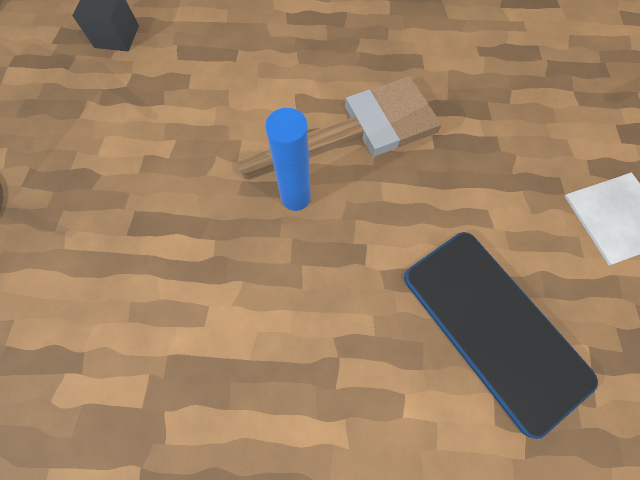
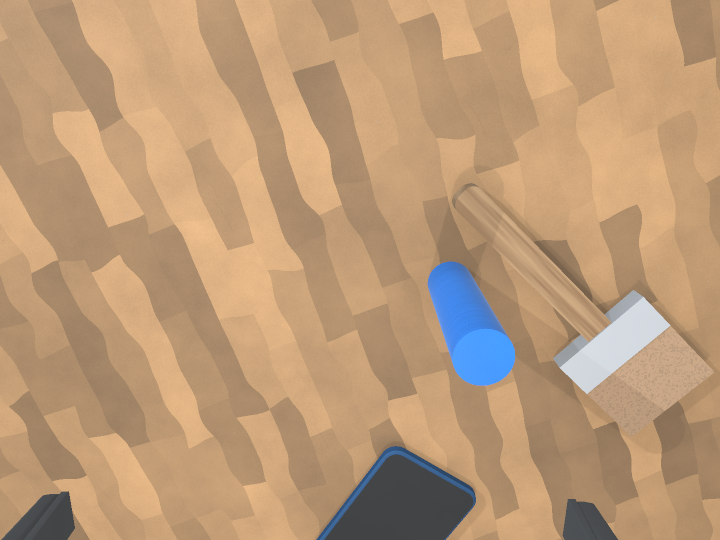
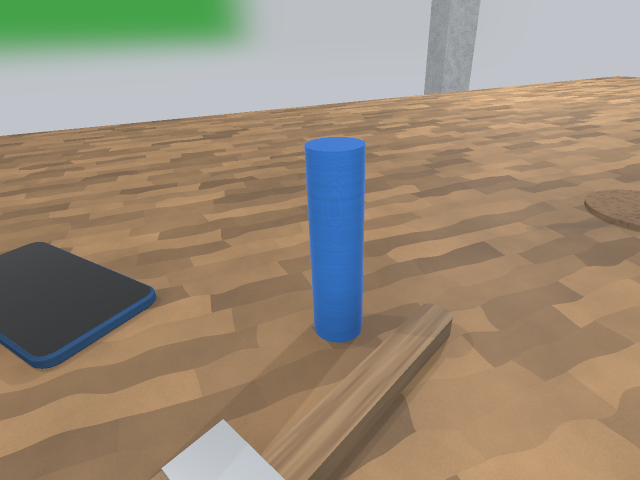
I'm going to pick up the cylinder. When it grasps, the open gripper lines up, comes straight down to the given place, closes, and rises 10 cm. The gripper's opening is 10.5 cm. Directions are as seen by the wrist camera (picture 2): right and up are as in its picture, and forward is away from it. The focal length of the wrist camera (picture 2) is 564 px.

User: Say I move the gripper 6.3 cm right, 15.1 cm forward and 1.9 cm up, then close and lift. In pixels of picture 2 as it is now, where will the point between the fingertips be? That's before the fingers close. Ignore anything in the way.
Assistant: [472, 338]

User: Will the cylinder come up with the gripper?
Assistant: Yes
